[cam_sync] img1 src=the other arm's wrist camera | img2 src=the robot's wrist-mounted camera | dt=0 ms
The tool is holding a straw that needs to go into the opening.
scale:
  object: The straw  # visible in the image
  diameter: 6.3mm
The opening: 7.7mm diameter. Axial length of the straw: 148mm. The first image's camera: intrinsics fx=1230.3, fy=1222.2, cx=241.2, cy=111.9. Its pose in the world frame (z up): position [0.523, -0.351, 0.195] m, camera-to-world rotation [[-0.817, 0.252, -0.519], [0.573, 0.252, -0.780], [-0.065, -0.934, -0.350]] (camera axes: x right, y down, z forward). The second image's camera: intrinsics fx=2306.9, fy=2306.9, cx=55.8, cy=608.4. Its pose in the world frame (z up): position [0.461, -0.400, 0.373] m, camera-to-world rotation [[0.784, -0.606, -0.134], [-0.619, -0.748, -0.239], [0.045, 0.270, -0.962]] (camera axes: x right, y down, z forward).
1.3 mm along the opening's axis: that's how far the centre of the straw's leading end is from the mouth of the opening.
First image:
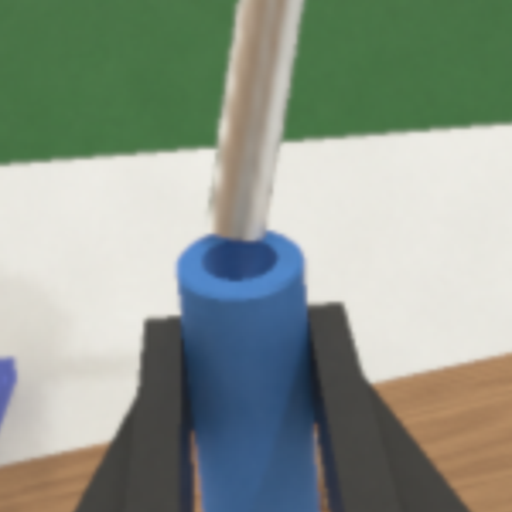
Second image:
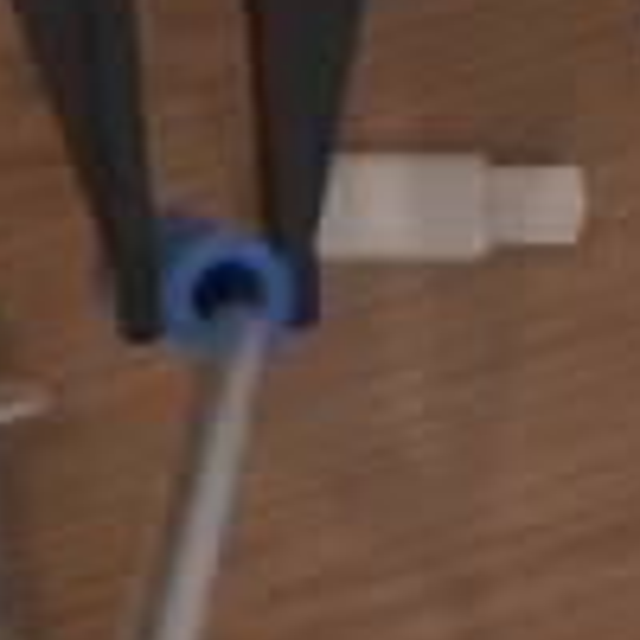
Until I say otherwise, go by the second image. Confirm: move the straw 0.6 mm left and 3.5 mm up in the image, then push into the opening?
No. Tilt the straw's back end 11° right and 17° up in the image, pivoting on its leading end. Then make that move, and guide it straight in.
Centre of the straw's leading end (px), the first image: (235,230)
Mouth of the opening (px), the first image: (239,259)
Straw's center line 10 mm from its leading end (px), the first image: (249,136)
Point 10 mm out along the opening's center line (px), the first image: (232,172)
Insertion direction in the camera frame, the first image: [0.07, 0.90, 0.44]
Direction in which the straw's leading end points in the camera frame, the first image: [-0.15, 0.97, 0.17]
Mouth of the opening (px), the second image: (229,297)
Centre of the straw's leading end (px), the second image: (236,332)
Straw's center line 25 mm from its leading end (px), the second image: (212,425)
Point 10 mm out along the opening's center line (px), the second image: (241,301)
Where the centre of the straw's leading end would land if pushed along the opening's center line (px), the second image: (234,331)
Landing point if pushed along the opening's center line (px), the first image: (236,241)

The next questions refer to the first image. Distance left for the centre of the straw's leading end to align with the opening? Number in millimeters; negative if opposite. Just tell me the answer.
-0.2
